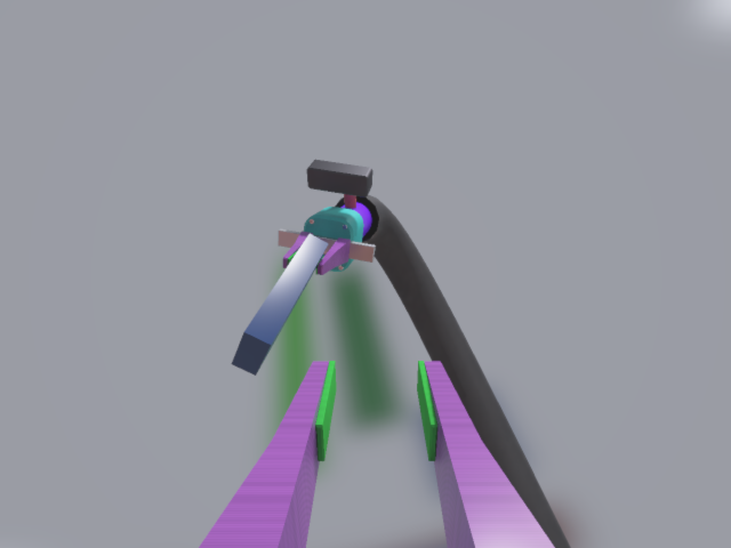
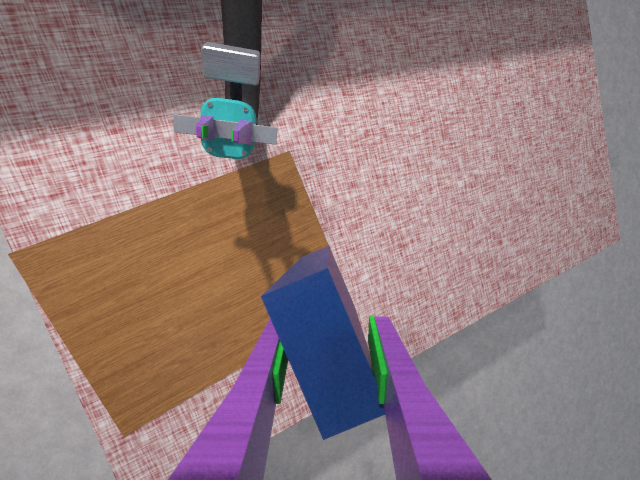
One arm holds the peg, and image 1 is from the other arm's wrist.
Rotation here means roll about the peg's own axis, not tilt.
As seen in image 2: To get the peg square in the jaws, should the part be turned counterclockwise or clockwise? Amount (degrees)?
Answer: Clockwise, 23°
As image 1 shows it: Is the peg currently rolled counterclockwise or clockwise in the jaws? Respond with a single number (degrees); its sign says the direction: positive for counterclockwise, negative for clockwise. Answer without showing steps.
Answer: -23
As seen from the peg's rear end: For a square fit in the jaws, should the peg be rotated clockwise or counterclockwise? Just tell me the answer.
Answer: Clockwise
